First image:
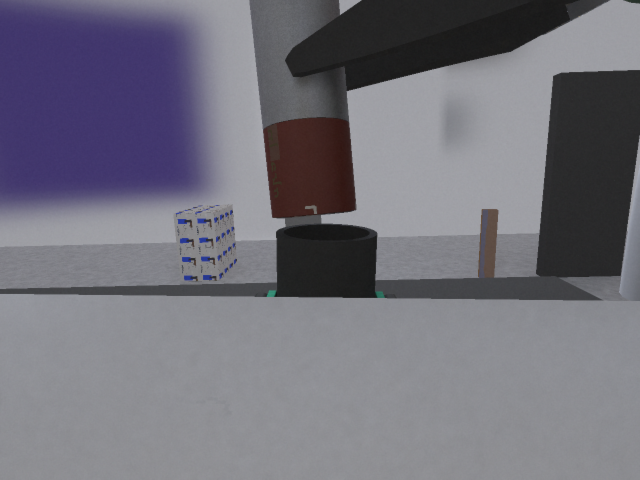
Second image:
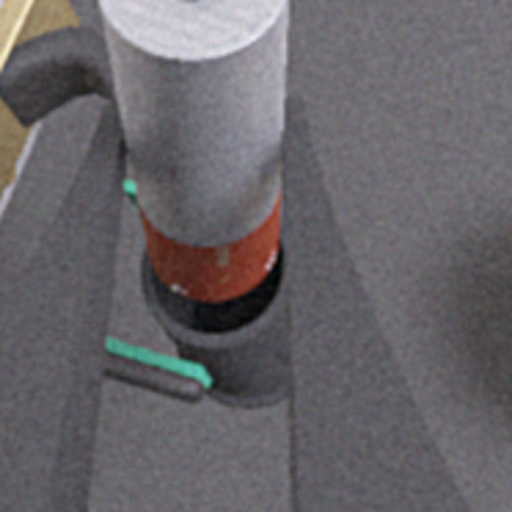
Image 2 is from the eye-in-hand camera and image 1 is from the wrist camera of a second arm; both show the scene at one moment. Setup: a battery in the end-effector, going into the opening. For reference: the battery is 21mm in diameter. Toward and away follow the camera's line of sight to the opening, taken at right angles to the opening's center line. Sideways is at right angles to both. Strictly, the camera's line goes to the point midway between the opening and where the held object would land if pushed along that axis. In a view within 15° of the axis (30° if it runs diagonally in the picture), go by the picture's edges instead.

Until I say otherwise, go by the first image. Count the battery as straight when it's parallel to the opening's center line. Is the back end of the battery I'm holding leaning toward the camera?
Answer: No.

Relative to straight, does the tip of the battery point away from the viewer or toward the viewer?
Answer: toward

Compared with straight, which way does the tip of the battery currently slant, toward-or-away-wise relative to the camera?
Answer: Toward the camera

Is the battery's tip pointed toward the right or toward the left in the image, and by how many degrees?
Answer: Toward the right, 6°

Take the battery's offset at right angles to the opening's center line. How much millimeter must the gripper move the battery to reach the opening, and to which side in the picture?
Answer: 3 mm to the right

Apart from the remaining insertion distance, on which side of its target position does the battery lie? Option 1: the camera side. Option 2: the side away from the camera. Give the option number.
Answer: 1

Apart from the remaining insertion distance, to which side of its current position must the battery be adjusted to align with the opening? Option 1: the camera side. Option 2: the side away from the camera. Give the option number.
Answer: 2

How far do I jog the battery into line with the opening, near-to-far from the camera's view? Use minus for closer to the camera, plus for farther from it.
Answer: +1 mm
